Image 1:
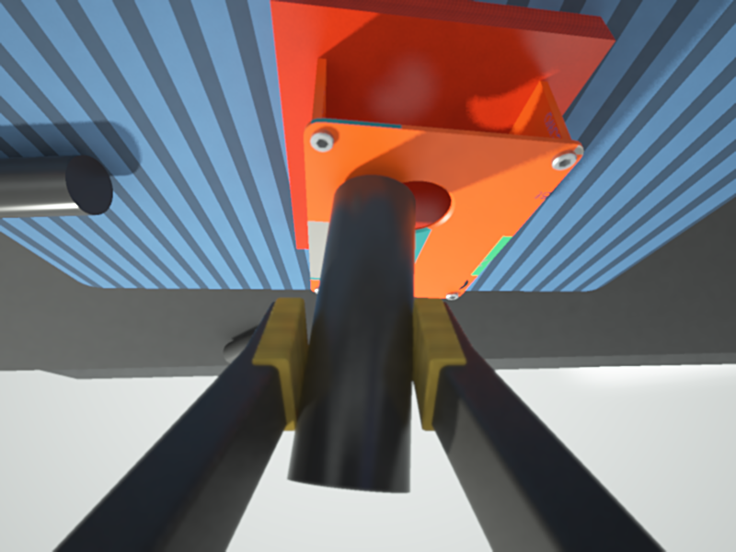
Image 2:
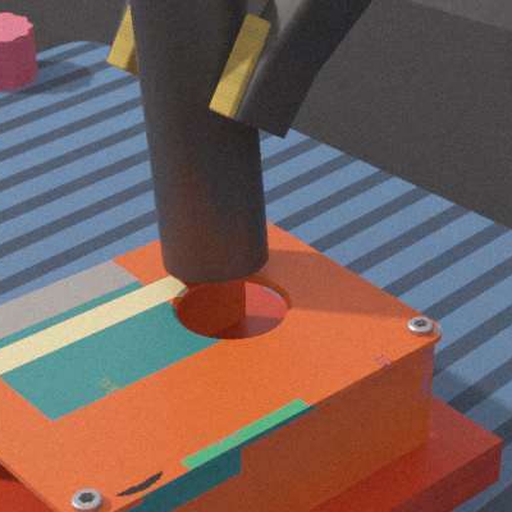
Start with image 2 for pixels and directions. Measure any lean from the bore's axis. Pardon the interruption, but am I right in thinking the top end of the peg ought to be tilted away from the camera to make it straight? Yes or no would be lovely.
No
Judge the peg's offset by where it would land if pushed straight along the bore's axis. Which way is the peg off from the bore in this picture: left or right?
left
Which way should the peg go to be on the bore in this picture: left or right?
right
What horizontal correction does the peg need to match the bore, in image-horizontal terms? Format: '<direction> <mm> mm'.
right 4 mm
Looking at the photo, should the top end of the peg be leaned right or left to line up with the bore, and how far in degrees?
Right, 3°
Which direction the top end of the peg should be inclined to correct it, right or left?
It should be inclined to the right.
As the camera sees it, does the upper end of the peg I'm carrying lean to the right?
No
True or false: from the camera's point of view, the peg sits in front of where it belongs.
False
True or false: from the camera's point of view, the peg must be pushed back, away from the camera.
False
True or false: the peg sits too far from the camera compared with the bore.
True
